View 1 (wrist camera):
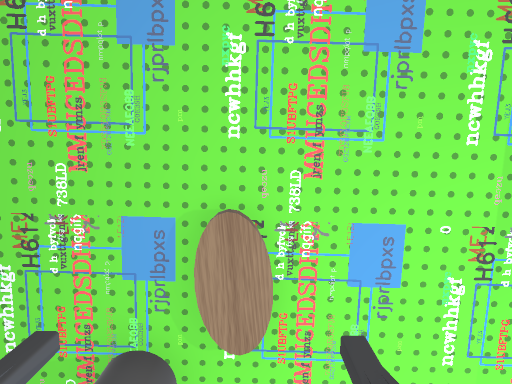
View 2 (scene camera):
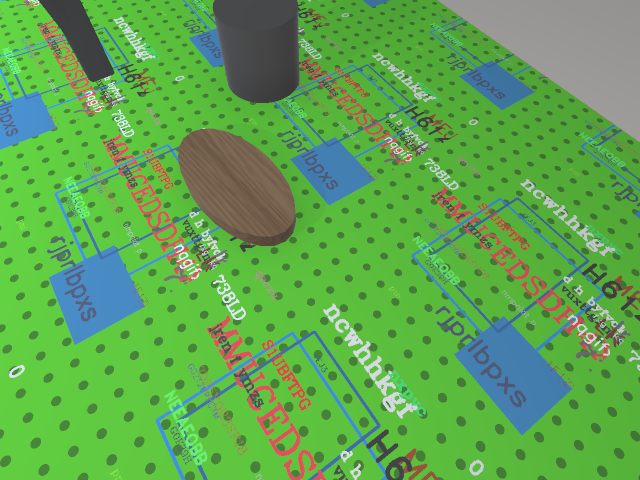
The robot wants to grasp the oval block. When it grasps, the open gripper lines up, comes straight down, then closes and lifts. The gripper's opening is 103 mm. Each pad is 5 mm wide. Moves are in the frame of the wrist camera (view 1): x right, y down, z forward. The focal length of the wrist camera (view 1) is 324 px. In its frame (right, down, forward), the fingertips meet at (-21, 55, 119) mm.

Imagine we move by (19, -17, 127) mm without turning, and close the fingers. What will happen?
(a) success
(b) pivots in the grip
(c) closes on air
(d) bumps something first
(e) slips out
c

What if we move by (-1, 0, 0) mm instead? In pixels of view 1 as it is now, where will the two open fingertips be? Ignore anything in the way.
(56, 340) and (336, 344)

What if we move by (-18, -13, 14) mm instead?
(37, 293) and (288, 297)

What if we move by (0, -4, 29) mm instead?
(98, 301) and (323, 305)

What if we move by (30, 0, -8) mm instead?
(132, 350) and (431, 354)

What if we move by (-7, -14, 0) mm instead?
(40, 303) and (321, 307)

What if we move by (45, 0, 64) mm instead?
(207, 288) and (389, 291)

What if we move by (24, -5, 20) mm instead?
(142, 307) and (383, 311)
